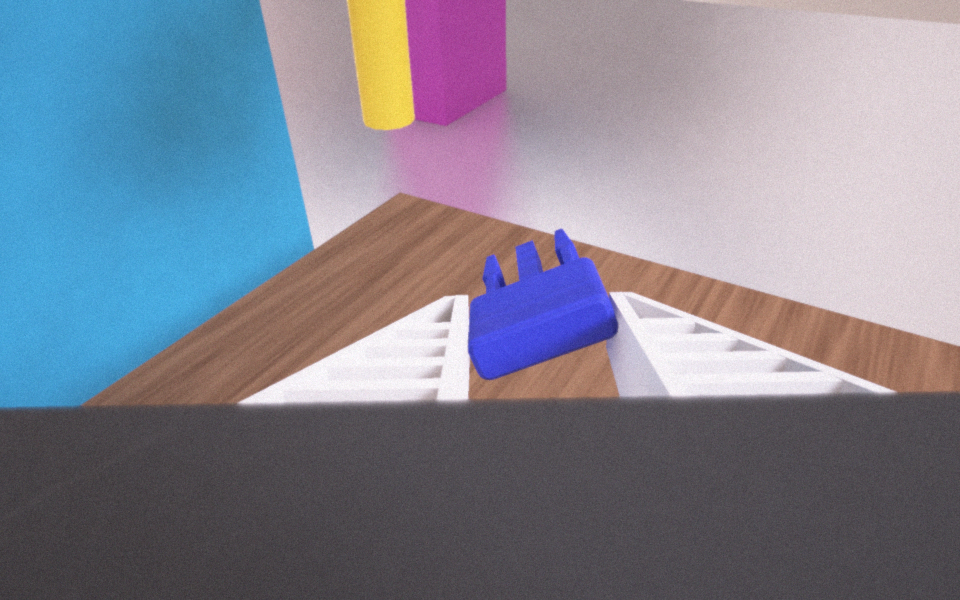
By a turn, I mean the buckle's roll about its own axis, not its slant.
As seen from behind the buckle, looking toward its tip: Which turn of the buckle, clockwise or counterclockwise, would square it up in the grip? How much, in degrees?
Clockwise, 21 degrees
